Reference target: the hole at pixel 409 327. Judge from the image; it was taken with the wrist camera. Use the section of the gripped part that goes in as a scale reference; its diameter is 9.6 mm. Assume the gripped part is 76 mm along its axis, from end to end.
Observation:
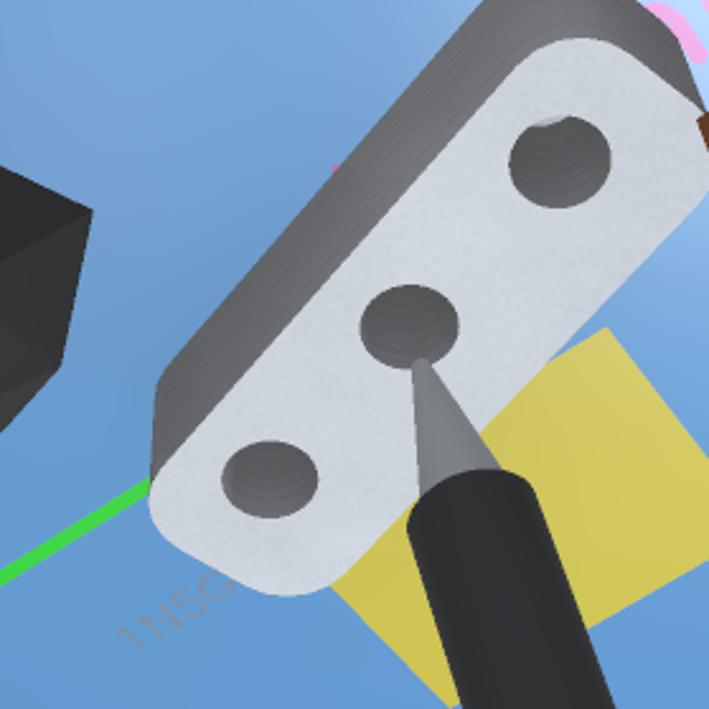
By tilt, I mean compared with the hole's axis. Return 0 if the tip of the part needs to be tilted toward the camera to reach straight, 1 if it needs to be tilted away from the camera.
1

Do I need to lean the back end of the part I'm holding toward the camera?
Yes.

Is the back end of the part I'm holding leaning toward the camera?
No.

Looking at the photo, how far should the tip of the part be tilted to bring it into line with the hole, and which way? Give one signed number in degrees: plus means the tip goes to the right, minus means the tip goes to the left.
8.4°

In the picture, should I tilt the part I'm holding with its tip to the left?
No

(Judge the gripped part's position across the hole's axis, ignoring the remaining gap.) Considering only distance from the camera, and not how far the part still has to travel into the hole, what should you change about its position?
Move it farther from the camera

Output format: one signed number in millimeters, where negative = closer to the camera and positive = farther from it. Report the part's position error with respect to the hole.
-10.1
